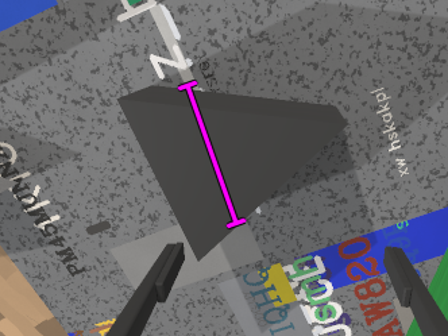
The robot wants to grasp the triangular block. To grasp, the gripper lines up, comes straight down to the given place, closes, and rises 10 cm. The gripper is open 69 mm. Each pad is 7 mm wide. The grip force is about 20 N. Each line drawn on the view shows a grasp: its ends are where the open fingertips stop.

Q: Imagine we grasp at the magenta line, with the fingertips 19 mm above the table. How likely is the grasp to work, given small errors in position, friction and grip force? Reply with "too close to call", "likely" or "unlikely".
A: likely
